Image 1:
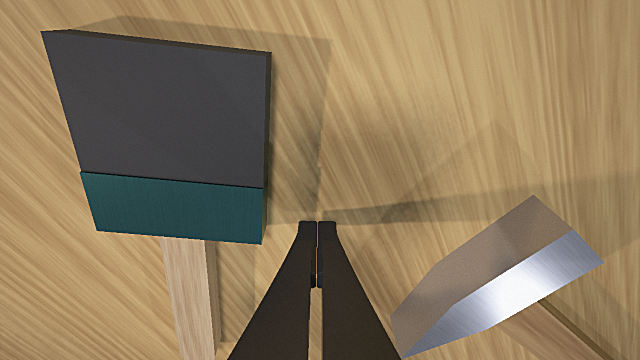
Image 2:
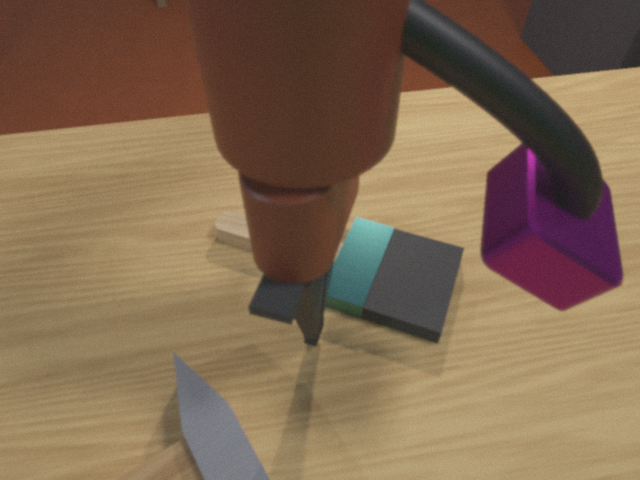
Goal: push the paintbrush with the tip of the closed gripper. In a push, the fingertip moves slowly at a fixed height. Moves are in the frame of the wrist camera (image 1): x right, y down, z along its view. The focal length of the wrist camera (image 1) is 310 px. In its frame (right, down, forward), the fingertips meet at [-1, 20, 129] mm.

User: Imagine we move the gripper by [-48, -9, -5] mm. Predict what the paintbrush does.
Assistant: It slides along with almost no turn.

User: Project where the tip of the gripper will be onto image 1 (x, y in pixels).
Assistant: [198, 207]

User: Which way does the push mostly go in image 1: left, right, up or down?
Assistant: left

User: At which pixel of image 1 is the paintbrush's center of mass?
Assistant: [184, 205]

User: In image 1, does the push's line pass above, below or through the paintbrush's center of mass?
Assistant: Through it

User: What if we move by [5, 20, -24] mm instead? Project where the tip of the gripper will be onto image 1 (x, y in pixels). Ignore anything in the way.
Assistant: [330, 297]

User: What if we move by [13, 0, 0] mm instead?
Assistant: [348, 227]

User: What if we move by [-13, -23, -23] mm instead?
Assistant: [277, 169]

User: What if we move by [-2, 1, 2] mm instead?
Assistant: [312, 228]

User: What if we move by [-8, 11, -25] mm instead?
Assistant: [293, 271]
